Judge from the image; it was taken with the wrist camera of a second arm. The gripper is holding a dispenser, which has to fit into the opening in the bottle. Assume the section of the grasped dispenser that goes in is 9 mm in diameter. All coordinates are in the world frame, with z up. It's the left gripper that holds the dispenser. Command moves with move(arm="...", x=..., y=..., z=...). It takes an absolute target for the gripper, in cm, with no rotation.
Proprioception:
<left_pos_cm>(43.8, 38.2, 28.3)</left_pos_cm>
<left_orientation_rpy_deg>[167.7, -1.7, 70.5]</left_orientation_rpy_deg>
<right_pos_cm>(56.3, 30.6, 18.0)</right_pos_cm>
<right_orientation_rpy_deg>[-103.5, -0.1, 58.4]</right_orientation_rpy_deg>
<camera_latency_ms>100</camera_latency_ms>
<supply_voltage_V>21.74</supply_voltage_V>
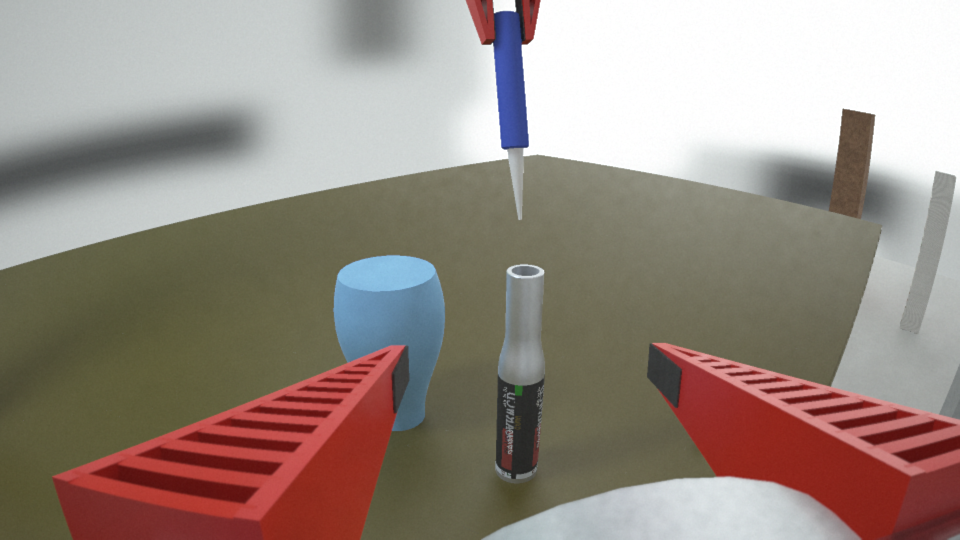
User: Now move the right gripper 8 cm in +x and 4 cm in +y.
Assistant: move(arm="right", x=64.3, y=34.6, z=18.0)
